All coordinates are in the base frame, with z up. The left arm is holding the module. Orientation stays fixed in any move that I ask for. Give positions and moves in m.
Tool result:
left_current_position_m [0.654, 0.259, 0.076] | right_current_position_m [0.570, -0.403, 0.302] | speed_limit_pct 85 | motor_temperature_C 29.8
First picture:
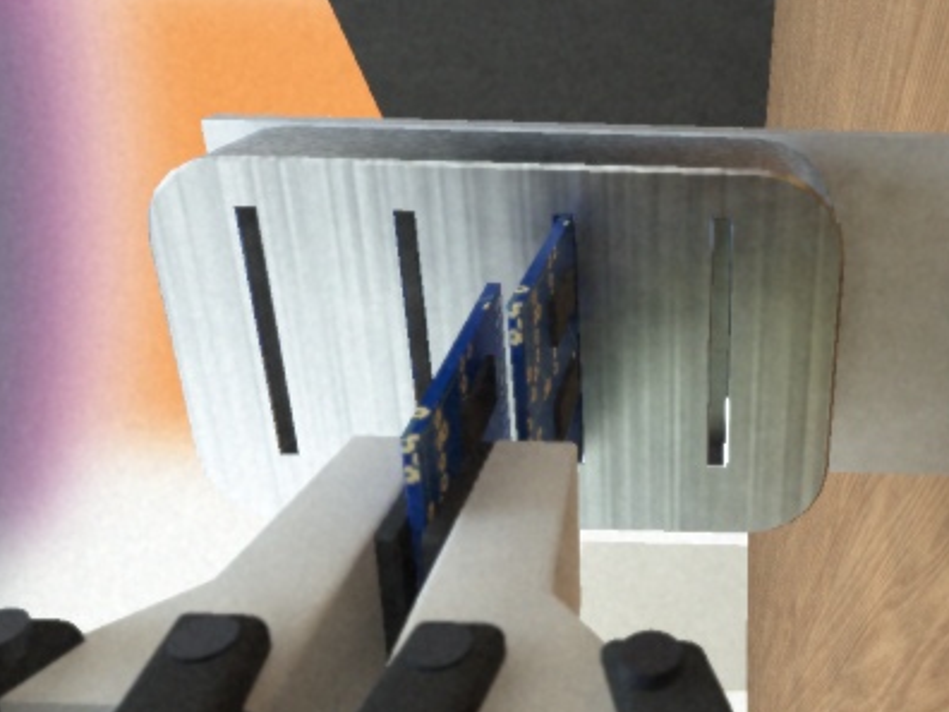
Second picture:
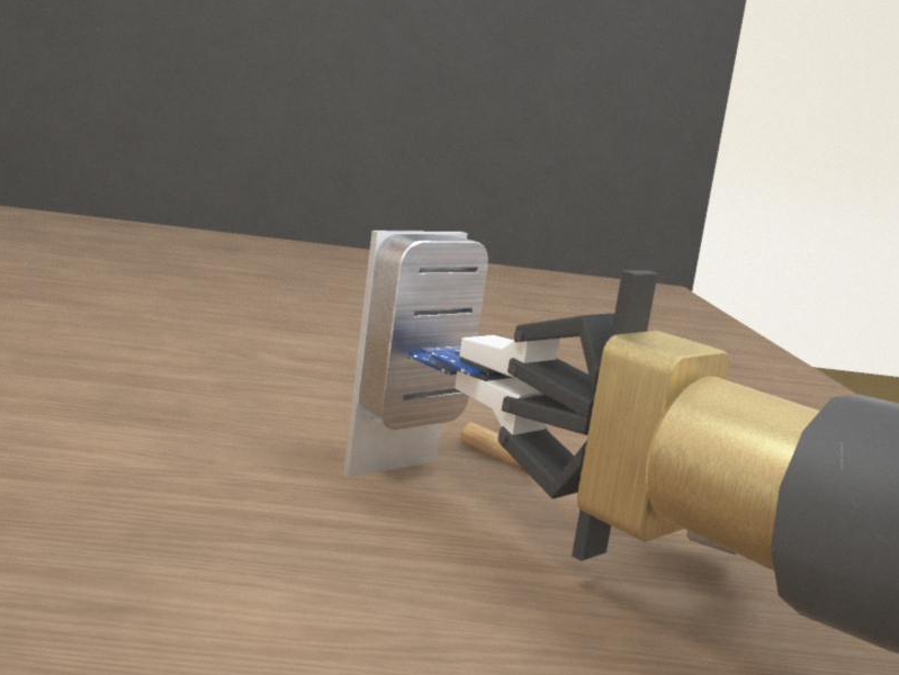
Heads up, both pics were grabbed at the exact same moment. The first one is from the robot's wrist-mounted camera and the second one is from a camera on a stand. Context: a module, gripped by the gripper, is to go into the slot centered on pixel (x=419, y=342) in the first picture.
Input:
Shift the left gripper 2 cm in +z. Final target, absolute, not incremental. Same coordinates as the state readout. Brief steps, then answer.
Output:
Now at [0.654, 0.259, 0.076]
Move by [0.000, 0.000, 0.020]
x: 0.654 + 0.000 = 0.654
y: 0.259 + 0.000 = 0.259
z: 0.076 + 0.020 = 0.096
Answer: [0.654, 0.259, 0.096]
